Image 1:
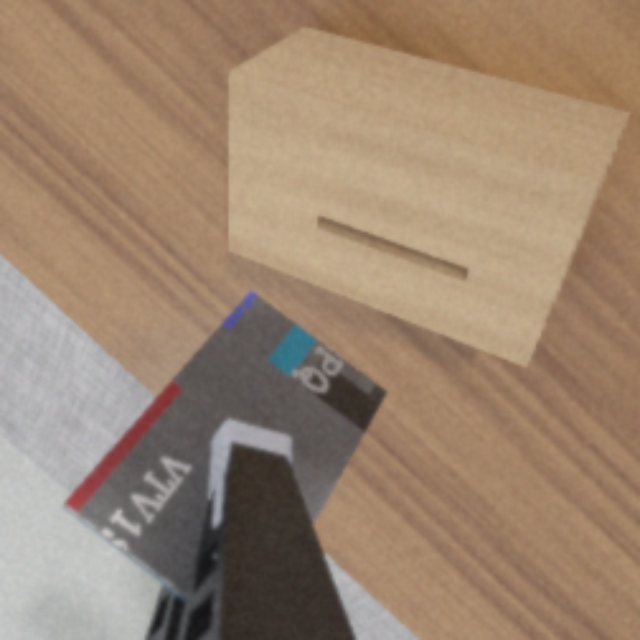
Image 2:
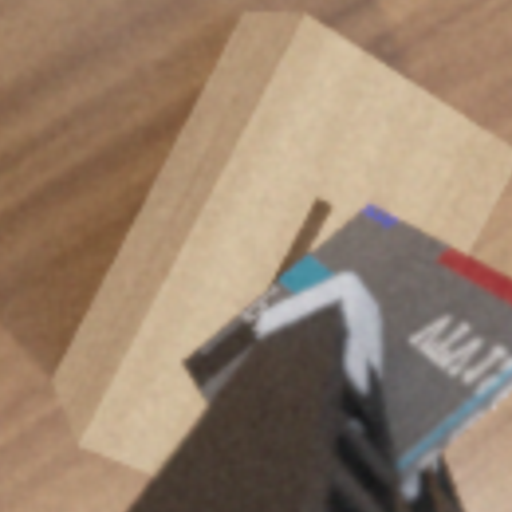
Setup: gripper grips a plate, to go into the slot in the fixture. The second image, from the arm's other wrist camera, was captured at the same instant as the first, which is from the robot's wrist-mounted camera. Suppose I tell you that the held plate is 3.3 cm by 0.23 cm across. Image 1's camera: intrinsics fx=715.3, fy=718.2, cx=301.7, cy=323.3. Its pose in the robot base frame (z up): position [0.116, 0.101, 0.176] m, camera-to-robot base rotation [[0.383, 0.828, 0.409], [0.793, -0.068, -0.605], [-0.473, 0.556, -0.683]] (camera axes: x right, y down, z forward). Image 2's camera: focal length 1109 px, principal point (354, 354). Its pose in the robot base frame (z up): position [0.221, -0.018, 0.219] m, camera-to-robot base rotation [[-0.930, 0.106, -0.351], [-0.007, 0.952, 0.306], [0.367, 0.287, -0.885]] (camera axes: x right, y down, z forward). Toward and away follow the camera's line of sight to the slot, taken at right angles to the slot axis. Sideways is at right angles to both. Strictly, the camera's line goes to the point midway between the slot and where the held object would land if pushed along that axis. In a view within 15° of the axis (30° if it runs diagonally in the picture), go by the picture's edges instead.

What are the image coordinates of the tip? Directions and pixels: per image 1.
(317, 343)
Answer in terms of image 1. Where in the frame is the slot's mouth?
(389, 247)
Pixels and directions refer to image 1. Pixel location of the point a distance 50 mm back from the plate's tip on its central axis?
(171, 549)
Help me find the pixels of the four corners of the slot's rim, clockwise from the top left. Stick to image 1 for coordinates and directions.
(318, 214), (469, 268), (465, 281), (316, 227)
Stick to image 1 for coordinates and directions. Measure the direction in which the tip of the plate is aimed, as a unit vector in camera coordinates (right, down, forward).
[0.45, -0.59, 0.67]
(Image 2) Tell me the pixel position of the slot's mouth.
(274, 296)
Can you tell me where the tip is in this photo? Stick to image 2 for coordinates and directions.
(280, 287)
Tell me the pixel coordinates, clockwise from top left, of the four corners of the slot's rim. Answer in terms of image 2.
(316, 196), (334, 205), (232, 394), (214, 386)
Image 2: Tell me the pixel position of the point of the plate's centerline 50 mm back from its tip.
(423, 420)
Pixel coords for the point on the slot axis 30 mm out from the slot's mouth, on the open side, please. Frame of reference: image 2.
(342, 350)
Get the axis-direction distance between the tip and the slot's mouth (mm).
24.3 mm
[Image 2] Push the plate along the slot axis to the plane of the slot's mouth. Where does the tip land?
(231, 250)
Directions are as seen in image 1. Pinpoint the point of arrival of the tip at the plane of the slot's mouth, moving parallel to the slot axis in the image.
(368, 279)
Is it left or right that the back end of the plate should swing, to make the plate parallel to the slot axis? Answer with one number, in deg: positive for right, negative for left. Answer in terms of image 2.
2
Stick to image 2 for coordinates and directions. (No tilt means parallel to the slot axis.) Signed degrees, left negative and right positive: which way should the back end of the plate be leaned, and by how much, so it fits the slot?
+2°
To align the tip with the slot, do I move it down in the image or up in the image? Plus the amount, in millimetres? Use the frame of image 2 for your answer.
Down, 8.0 mm
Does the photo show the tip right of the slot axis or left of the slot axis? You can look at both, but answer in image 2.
Left
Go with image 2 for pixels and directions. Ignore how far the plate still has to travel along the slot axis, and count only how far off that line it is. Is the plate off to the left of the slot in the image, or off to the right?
It's off to the left.
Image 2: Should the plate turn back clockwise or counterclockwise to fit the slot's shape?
counterclockwise
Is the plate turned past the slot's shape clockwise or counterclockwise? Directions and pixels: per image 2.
clockwise
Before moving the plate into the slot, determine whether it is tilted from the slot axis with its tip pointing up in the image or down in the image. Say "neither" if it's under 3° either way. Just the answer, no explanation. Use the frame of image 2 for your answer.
neither
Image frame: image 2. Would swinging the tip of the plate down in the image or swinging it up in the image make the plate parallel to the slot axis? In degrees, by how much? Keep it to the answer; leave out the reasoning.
Down, 1°
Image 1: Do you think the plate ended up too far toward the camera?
No
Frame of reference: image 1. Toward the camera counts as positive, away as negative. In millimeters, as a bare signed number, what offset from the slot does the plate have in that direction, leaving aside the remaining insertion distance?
-10.3
